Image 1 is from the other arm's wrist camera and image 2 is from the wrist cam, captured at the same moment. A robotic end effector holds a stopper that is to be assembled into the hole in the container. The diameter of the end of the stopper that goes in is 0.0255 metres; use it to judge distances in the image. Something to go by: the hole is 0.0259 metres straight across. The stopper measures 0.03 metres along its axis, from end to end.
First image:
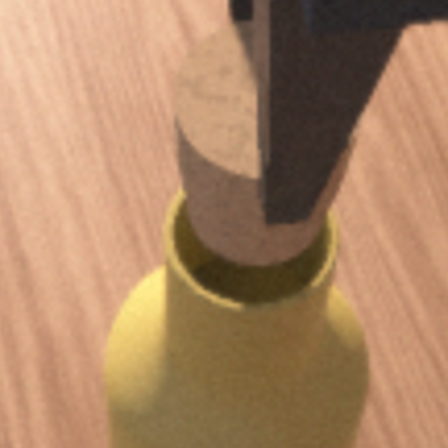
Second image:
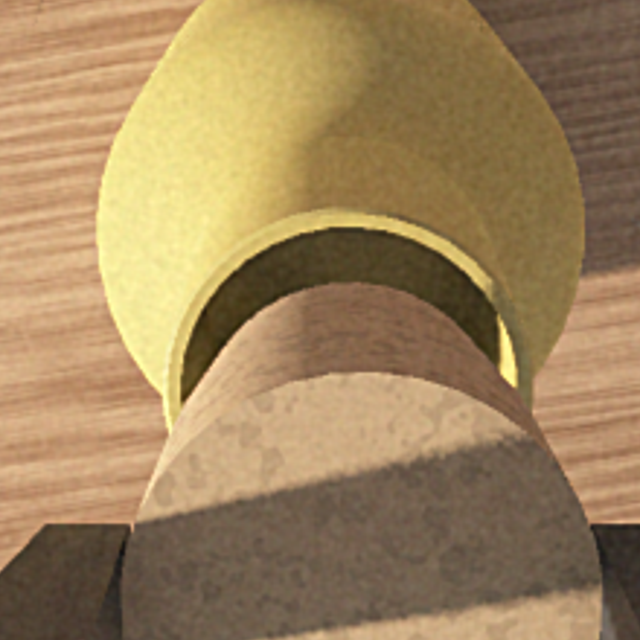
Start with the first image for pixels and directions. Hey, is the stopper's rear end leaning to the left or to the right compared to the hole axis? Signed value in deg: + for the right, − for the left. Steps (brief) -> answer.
Leading end at (256, 204)
10 mm back along its center line: (260, 171)
If it were straight, that would be at (259, 171)
The difference has a component of 0.4 px to the right
At about 6.58 px/mm, that's 0.4 / 6.58 = 0.1 mm
Its rear end leans asin(0.1 / 10) = 1° that way, so its leading end points to the left
=> 1
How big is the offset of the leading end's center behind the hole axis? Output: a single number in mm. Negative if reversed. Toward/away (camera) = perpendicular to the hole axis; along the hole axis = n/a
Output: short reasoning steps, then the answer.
The first image: leading end at (256, 204), hole at (252, 233)
The second image: leading end at (350, 428), hole at (348, 390)
Let g be the gap along the axis, d the offset away from the first image's camera, and s the offset to the right in the first image
s ≈ 0.1 mm
In the first image it looks 4.6 mm out along the axis: 0.5 g + 0.87 d = 4.6
In the second image it looks 0.0 mm across the axis (right is positive): -0.96 d + 0.29 s = 0.0
Solving: g = 9.1 mm, d = 0.0 mm
=> 0.0
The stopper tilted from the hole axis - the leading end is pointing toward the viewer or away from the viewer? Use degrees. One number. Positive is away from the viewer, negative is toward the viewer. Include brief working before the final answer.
Leading end at (256, 204)
10 mm back along its center line: (260, 171)
If it were straight, that would be at (259, 171)
The difference has a component of 0.2 px toward the viewer
At about 5.62 px/mm, that's 0.2 / 5.62 = 0.0 mm
Its rear end leans asin(0.0 / 10) = 0° that way
=> 0
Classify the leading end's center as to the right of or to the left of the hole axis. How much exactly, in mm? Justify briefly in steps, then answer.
Leading end at (256, 204), hole at (252, 233)
Gap along the axis ≈ 9.2 mm
Pushed straight in, it lands at (252, 233)
Its miss has a component of 0.7 px to the right
Scale that way ≈ 6.14 px/mm
Offset = 0.7 / 6.14 = 0.1 mm
=> Right, 0.1 mm
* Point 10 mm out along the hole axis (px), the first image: (255, 202)
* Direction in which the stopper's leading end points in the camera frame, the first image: [-0.01, 0.42, 0.91]
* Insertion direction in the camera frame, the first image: [0.00, 0.42, 0.91]
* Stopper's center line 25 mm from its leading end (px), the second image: (359, 569)
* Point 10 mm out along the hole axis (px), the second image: (350, 434)
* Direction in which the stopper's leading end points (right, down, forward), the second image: [0.00, -0.18, 0.98]
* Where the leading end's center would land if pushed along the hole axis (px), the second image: (348, 389)
